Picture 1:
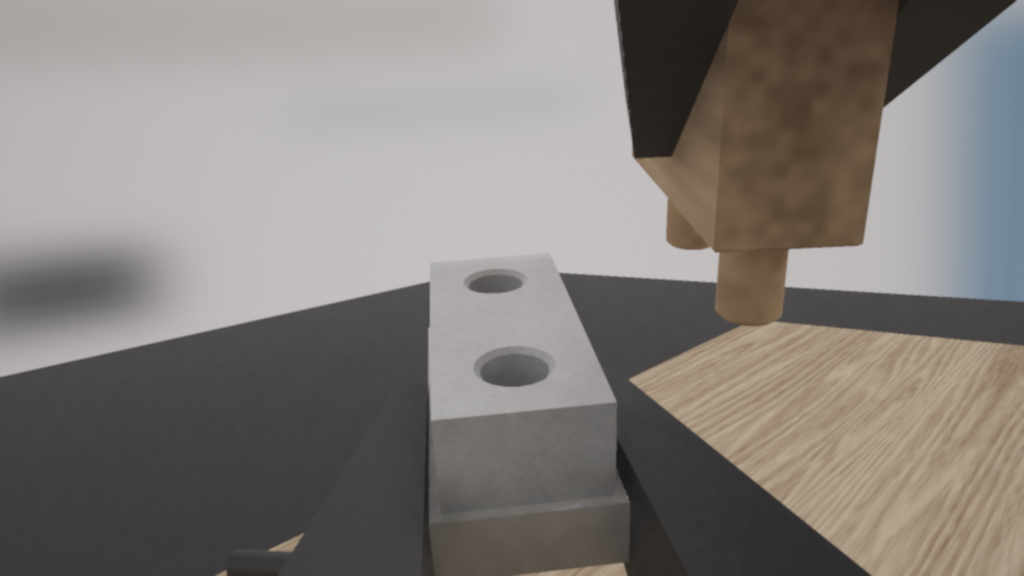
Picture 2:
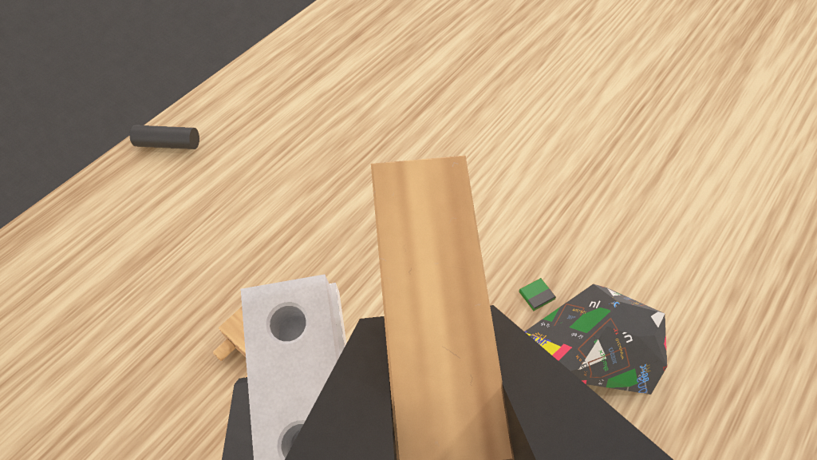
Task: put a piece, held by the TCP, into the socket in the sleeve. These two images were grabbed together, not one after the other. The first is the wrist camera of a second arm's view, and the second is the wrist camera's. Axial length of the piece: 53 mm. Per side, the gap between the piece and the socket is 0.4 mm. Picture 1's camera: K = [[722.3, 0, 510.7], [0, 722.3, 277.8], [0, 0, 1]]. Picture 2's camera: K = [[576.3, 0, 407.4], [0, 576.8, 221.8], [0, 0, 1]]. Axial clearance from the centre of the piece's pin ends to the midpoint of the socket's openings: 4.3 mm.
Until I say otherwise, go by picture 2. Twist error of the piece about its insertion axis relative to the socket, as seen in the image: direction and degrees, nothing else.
clockwise 4.5°

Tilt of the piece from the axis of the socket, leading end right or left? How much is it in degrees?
0.2° left

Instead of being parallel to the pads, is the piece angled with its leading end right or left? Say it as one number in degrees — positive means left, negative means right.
0.3

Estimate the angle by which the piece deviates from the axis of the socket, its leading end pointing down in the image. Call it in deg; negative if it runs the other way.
0.9

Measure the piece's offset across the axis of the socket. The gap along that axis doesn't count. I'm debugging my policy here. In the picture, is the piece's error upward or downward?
Upward

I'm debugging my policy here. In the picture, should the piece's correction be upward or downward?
Downward
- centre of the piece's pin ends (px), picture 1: (715, 274)
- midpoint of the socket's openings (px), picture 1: (503, 317)
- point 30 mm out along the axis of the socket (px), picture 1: (492, 120)
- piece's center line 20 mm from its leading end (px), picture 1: (724, 145)
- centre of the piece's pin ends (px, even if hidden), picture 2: (424, 354)
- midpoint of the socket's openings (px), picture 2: (293, 381)
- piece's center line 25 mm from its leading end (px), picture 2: (428, 332)
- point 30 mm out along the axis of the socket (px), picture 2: (266, 363)
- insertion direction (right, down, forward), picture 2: [0.00, 0.37, 0.93]
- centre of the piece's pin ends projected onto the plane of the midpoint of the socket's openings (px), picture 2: (423, 357)
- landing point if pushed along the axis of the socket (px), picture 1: (714, 299)
